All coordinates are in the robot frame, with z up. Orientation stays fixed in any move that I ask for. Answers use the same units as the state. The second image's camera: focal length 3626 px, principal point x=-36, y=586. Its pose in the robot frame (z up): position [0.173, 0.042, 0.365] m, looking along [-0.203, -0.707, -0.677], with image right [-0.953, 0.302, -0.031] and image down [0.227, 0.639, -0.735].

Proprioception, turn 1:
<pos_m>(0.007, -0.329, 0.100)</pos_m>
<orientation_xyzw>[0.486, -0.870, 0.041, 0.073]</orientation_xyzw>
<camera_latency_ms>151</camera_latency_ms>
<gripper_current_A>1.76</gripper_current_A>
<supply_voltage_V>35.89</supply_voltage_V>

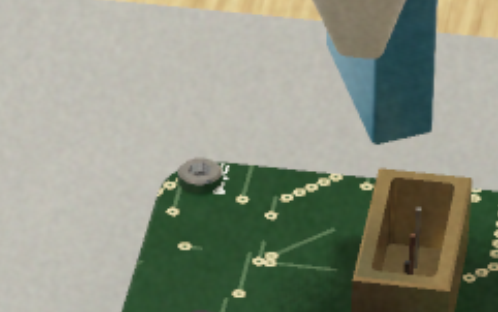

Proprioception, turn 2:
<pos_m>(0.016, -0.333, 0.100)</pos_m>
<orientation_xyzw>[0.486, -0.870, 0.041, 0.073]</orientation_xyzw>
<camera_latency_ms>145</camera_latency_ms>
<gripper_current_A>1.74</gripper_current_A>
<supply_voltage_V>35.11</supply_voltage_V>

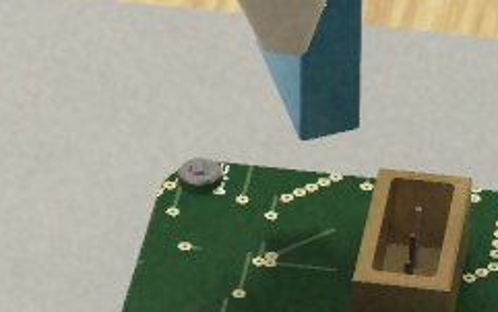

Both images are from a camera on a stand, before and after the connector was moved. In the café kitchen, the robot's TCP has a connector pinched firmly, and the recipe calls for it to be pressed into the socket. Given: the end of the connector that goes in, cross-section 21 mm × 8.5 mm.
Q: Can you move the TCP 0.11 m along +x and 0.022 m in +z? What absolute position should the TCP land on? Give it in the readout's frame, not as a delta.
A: (0.126, -0.333, 0.122)
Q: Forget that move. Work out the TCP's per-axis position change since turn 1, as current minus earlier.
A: (0.009, -0.004, 0.000)
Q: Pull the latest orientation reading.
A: [0.486, -0.870, 0.041, 0.073]
